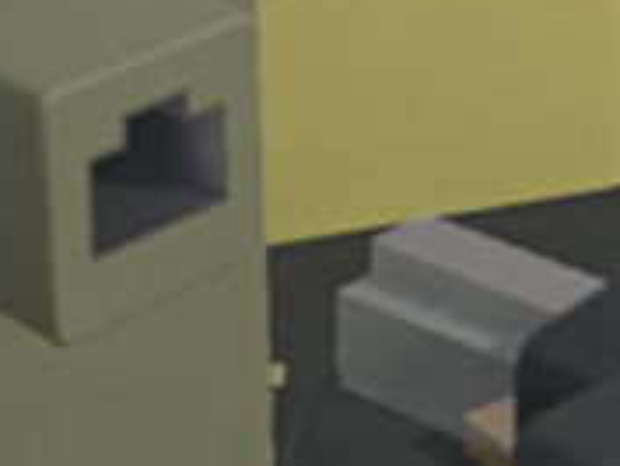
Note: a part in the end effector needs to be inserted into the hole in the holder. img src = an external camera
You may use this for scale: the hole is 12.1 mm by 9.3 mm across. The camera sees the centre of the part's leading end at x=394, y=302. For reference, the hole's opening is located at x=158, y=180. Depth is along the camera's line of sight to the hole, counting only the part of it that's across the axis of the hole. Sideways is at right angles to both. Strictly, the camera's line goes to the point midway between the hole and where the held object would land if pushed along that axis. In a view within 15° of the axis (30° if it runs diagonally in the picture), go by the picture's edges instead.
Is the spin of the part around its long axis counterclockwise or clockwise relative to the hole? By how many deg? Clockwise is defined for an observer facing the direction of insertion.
Clockwise, 1°

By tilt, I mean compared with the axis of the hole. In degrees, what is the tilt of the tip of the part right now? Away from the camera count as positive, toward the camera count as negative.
-4°

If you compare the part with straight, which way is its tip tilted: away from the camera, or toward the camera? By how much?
Toward the camera, 4 degrees

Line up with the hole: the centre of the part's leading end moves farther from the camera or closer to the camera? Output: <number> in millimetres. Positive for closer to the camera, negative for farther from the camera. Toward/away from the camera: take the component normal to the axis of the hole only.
-1

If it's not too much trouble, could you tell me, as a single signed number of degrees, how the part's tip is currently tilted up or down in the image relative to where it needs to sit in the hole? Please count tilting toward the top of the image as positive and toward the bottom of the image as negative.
-3°
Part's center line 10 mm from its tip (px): x=521, y=354
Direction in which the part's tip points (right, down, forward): [-0.72, -0.19, 0.67]
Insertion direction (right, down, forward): [-0.65, -0.21, 0.73]
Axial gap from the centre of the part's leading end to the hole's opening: 24 mm
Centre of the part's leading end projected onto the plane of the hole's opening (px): x=143, y=179
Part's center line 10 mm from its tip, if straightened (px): x=511, y=359
